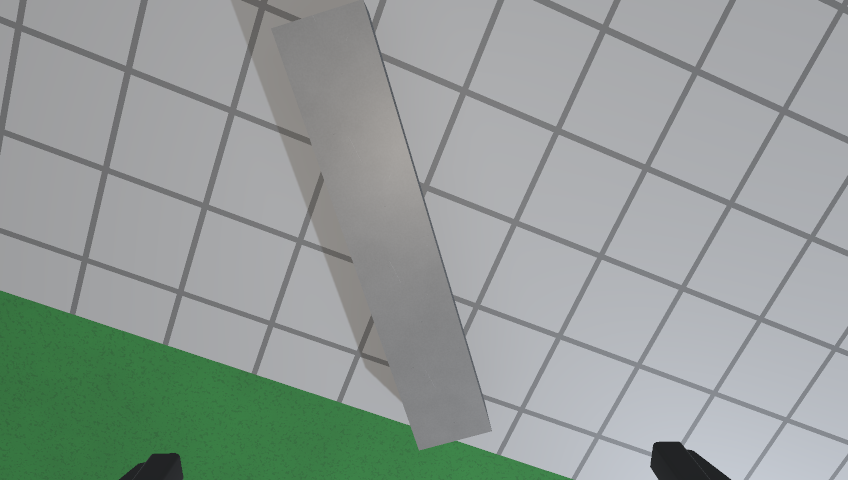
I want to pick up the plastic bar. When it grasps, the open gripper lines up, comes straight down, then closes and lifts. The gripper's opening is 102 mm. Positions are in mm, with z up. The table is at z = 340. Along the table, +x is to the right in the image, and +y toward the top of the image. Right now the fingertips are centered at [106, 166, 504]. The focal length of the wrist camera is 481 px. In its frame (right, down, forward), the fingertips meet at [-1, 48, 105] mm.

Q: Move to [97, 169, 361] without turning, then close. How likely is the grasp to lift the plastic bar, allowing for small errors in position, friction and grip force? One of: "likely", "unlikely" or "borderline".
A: likely

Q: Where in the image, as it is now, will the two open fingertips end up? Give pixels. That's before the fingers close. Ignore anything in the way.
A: [295, 256] and [498, 253]

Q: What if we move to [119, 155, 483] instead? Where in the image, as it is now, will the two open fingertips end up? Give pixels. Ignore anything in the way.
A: [273, 441] and [654, 432]

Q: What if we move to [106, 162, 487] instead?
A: [216, 430] and [616, 421]

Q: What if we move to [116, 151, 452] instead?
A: [293, 389] and [600, 382]
